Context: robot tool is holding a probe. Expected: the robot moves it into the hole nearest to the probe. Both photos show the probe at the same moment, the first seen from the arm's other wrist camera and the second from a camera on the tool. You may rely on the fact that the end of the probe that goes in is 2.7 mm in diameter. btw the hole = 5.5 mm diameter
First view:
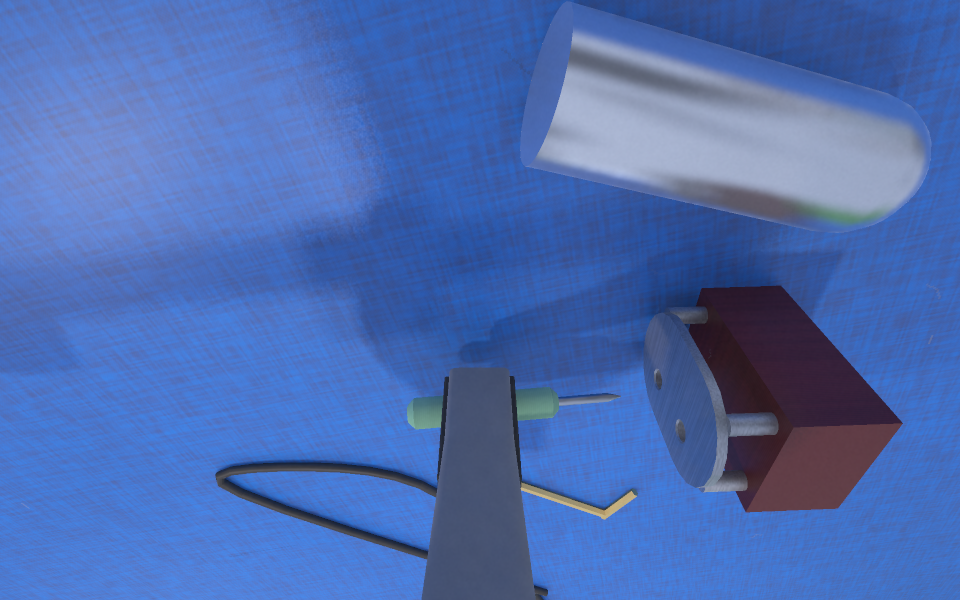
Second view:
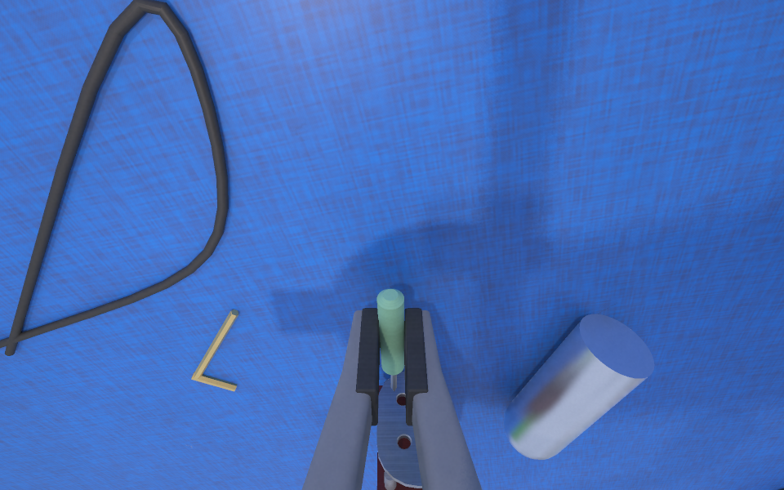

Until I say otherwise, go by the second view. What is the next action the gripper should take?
Swing the probe's rear end 2 degrees away from the camera, pivoting on its tip. Shift the probe 4 mm right and 3 mm away from the camera. Then guide it straight in.
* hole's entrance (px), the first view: (657, 379)
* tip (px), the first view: (620, 396)
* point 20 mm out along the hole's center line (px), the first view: (590, 381)
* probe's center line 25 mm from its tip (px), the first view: (536, 403)
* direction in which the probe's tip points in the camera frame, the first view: [1.00, -0.08, 0.04]
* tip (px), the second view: (394, 391)
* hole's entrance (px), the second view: (402, 399)
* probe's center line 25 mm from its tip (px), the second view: (392, 358)
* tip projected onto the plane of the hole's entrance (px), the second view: (393, 404)
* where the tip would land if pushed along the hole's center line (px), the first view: (657, 394)
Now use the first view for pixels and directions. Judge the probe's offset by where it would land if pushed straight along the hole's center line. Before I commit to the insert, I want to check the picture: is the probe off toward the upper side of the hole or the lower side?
It's off toward the lower side in the picture.
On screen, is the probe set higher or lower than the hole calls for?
lower
